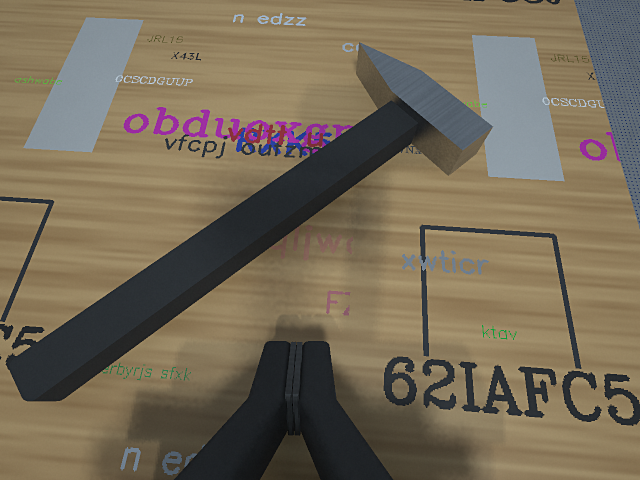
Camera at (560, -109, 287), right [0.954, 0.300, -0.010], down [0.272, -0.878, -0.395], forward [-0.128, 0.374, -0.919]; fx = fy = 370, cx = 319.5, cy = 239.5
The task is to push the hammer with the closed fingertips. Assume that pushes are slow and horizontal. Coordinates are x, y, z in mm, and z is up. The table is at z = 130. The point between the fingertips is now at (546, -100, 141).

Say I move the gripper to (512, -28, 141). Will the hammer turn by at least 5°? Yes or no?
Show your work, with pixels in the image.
The push goes from (297, 361) to (278, 183).
In the image, it goes mostly up.
The center of mass is at (399, 126).
The push's line passes left of the center of mass.
Pushing up, left of the center of mass, turns it clockwise.
Answer: Yes

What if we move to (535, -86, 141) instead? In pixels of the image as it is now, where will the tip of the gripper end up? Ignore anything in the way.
(281, 317)

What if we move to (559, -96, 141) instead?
(332, 362)
